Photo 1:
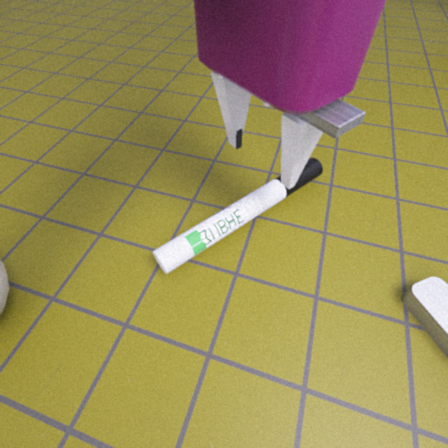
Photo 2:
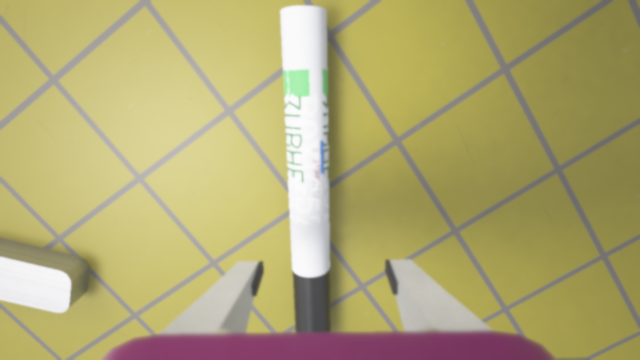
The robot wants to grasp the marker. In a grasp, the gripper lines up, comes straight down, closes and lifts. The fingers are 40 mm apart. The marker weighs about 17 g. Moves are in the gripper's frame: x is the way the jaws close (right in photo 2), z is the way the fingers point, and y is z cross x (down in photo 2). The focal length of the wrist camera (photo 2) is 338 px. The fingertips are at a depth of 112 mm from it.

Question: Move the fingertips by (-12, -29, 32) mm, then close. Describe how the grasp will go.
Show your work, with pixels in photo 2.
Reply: Open fingertips: (241, 160) and (341, 158)
Their height above the table: 5 mm
Way in: clear.
The fingers overlap it by 11 mm from their tips.
Width at the pads: 16 mm
Once gripped, the pads press on it about 5° from head-on.
Weight: about 17 g
Center of mass: (309, 201), 17 mm horizontally from the middle of where it's gripped
The pads can hold that.
Answer: It's held firmly, and lifts cleanly.

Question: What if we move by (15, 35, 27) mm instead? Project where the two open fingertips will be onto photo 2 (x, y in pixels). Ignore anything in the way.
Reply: (314, 304) and (406, 303)
